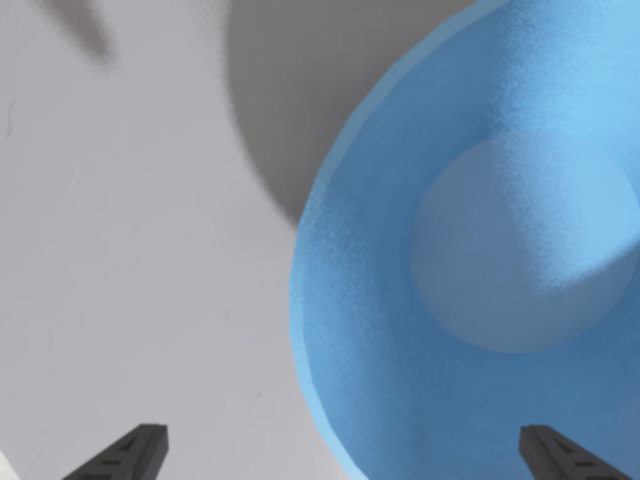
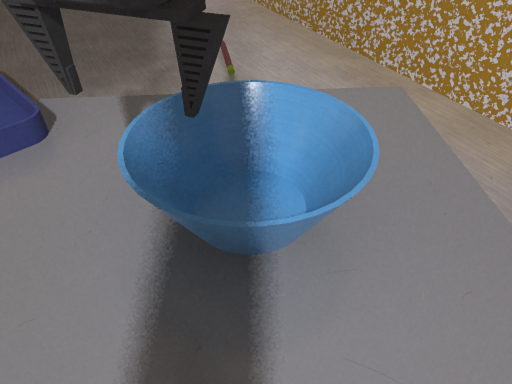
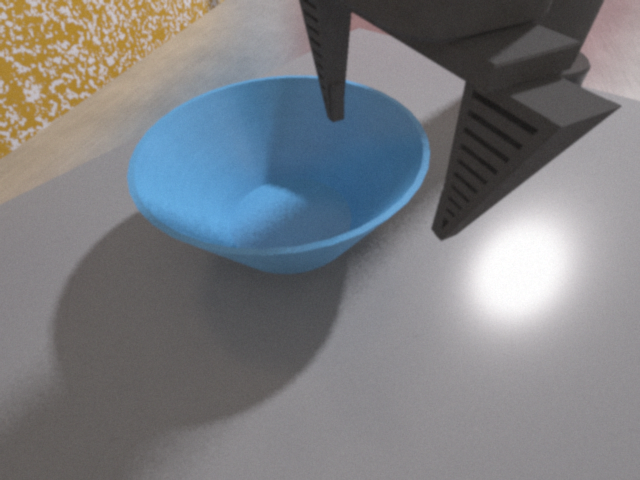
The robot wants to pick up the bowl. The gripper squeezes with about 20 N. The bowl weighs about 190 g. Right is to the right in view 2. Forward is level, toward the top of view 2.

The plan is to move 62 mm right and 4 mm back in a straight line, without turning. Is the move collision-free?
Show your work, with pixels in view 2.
Path of the gripper's tip: (131, 102) to (229, 105)
Height above the table: 88 mm to 88 mm
Nothing is in the way.
Answer: Yes
